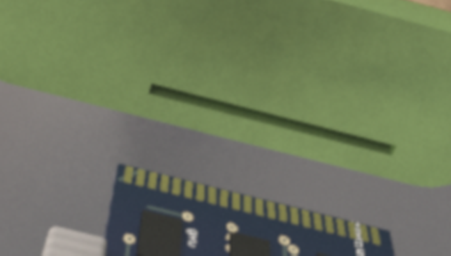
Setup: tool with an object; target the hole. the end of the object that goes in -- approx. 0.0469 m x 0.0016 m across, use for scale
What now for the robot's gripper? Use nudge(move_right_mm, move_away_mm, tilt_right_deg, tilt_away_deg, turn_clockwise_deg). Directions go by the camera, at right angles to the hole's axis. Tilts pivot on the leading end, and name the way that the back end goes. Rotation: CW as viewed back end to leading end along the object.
nudge(4.1, 0.1, 0, 0, 0)

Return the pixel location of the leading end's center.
x=254, y=200

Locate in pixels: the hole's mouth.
x=273, y=120

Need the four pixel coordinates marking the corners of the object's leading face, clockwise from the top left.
x=120, y=162, x=387, y=229, x=384, y=236, x=118, y=170

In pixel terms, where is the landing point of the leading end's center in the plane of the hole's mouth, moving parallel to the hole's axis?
x=251, y=120

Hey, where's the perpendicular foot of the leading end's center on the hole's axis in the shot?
x=279, y=199

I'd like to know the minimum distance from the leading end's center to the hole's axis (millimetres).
4.1
